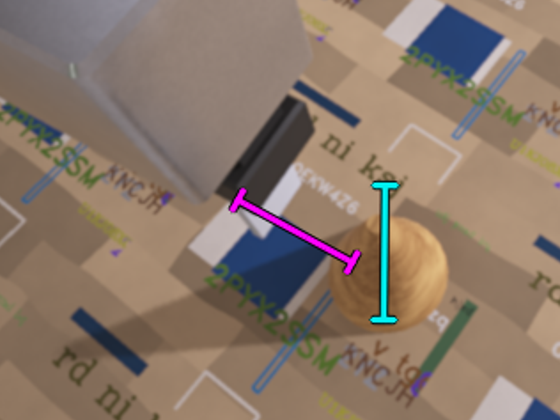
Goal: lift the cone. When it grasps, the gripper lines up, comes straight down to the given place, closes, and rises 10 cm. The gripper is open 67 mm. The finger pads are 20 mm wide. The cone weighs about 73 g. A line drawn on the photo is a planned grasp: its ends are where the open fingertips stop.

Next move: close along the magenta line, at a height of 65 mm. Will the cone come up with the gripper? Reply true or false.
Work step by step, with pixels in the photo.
Open fingertips: (237, 200) and (352, 262)
Way in: a finger hits the cone at (366, 242).
Answer: false
